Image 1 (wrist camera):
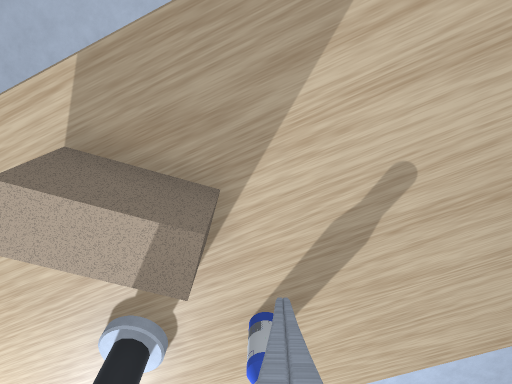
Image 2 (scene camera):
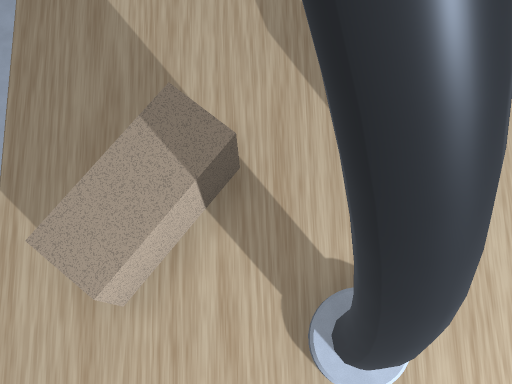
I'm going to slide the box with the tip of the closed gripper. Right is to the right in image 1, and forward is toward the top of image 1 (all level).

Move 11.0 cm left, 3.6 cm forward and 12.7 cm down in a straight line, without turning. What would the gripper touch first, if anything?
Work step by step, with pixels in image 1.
Path of the gripper's tip: [282, 300] to [138, 151]
Height above the table: 20.0 cm to 7.3 cm
Nothing is in the way.
Answer: Nothing
